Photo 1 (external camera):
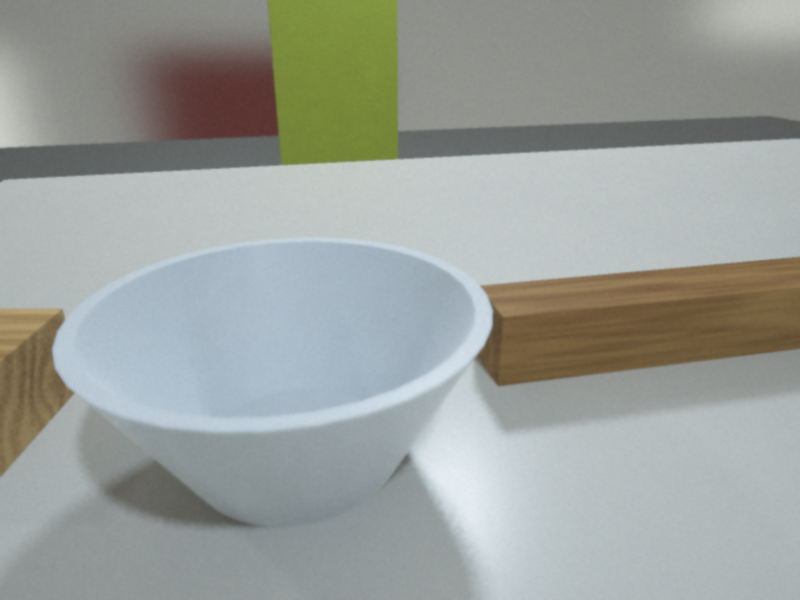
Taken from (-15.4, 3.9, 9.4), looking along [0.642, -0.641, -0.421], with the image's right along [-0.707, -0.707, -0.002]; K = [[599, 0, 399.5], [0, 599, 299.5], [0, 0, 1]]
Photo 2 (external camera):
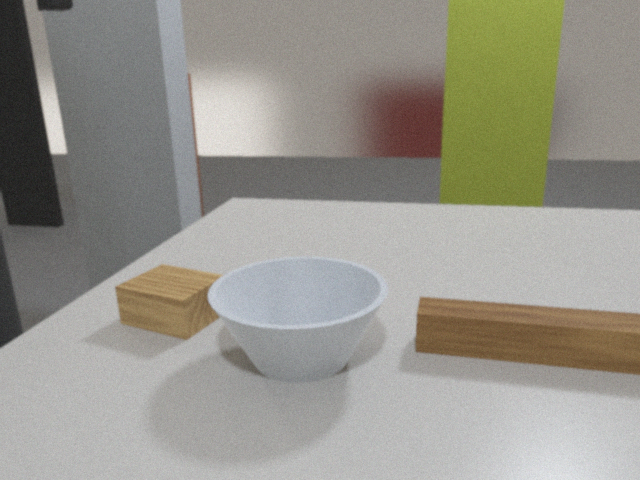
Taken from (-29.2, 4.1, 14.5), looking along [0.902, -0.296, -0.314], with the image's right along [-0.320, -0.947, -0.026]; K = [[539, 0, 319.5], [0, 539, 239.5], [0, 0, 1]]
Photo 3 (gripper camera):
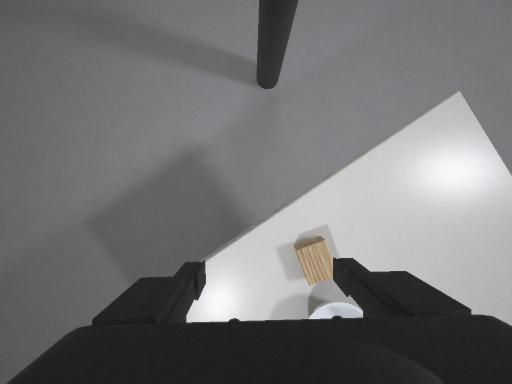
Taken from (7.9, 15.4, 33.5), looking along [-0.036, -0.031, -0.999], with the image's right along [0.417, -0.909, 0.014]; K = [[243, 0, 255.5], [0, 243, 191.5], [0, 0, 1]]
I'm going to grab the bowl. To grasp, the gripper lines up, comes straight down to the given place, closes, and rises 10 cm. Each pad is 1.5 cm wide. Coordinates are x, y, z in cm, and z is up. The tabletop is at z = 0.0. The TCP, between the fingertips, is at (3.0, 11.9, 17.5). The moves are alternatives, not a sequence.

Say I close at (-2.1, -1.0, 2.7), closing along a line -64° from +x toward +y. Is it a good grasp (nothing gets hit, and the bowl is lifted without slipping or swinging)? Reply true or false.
false

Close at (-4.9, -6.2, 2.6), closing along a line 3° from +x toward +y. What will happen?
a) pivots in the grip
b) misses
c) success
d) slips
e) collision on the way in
d

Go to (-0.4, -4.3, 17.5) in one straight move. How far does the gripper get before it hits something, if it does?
All the way
